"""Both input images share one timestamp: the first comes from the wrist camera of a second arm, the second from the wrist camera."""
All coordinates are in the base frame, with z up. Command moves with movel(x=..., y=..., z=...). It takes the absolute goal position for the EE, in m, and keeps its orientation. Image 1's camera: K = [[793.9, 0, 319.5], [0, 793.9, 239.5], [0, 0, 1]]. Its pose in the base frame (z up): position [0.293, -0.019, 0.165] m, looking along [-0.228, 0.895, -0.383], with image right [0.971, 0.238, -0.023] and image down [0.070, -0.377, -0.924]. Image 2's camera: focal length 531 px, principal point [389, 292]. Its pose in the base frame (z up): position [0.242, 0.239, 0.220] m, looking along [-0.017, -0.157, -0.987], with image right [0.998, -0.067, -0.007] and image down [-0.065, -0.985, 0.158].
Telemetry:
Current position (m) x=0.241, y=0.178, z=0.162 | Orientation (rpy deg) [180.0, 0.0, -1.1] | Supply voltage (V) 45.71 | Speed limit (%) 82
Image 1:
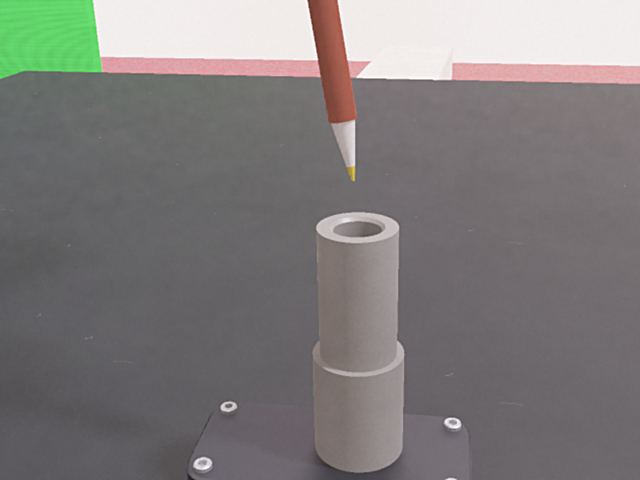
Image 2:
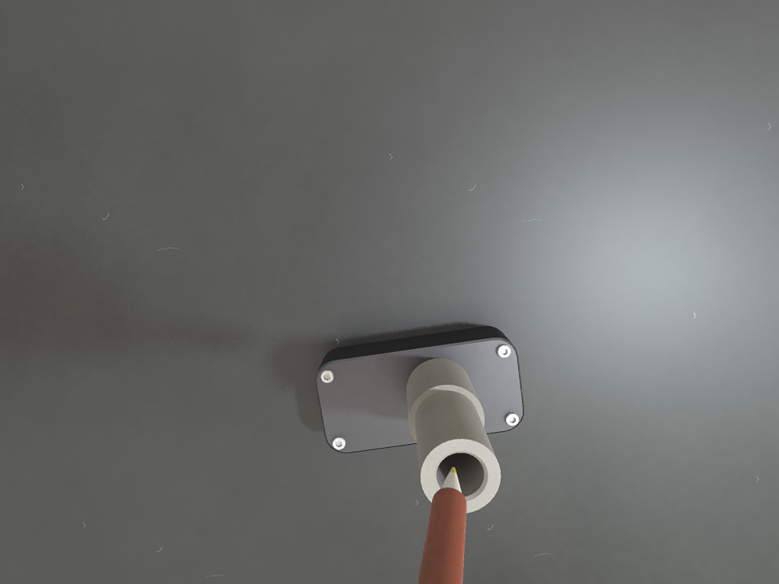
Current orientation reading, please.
[180.0, 0.0, -1.1]

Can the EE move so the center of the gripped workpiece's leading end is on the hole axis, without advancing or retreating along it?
movel(x=0.244, y=0.170, z=0.162)

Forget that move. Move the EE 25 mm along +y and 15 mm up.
movel(x=0.241, y=0.203, z=0.177)
